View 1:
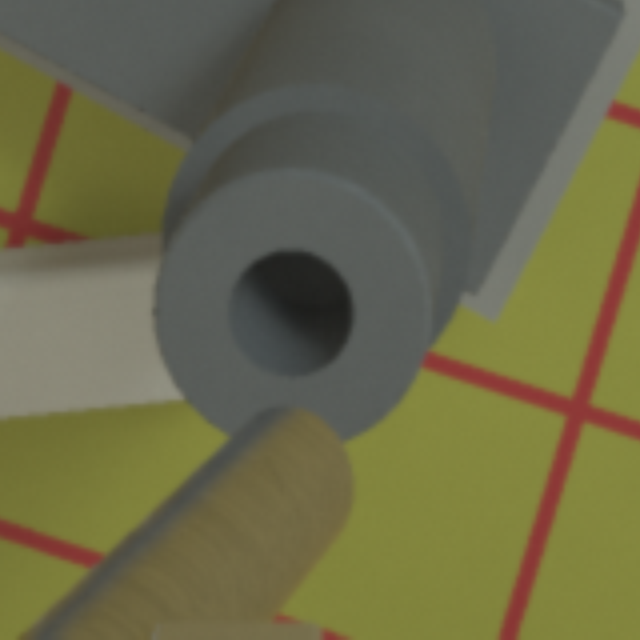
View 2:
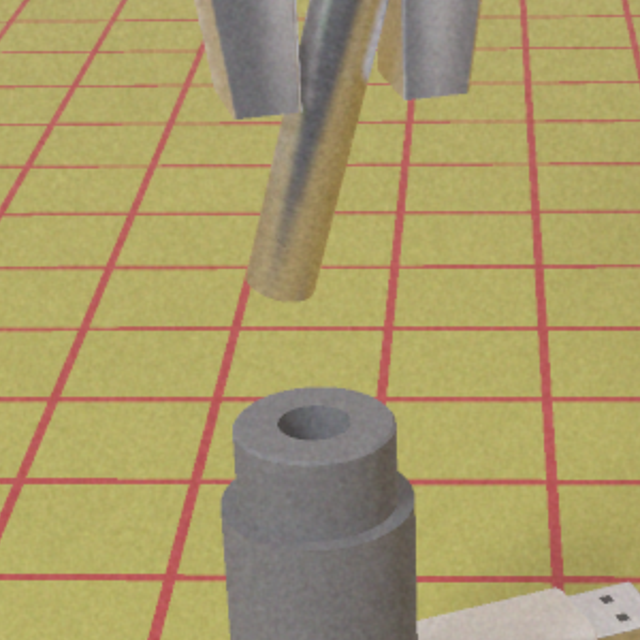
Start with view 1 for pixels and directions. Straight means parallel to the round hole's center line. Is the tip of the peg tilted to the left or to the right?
The tip is tilted to the right.
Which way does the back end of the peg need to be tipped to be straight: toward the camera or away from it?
The back end needs to be tipped away from the camera.
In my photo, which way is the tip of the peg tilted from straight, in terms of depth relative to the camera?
Away from the camera
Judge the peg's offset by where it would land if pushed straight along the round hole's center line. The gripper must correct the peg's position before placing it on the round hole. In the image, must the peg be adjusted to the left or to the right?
To the left
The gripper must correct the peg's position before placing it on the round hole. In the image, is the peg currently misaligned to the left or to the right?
To the right
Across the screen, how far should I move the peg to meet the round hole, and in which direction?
3.0 mm to the left
